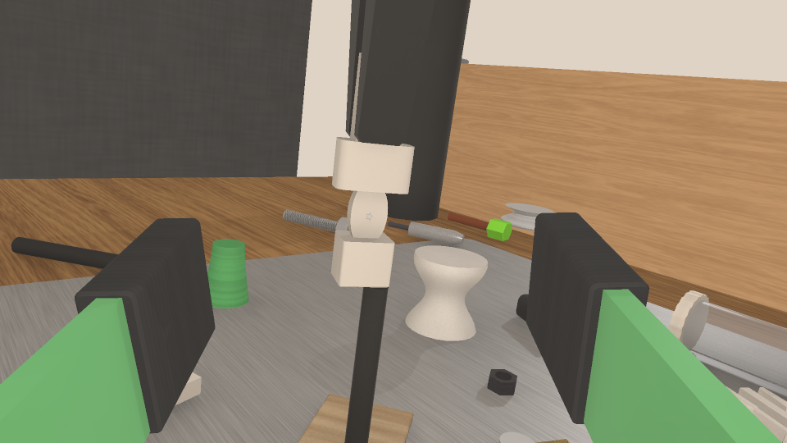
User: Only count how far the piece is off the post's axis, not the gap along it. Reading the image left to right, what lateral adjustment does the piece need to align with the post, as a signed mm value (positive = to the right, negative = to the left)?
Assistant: +4.3 mm
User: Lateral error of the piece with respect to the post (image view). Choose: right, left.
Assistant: Left
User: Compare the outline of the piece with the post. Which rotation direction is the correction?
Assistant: Clockwise
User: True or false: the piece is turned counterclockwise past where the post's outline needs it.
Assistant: True
